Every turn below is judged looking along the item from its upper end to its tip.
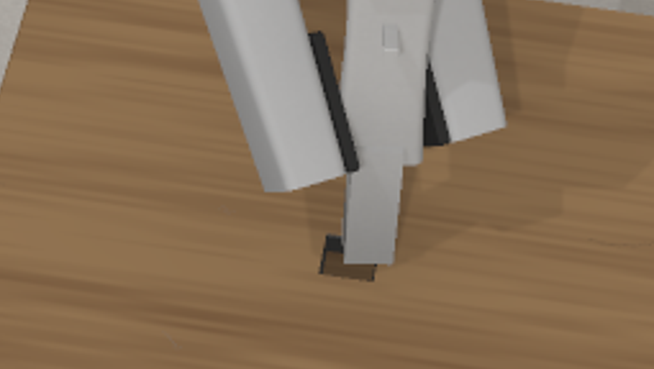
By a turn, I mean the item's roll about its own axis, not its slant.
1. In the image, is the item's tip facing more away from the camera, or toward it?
Away
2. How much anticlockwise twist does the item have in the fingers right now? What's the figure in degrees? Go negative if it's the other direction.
-23
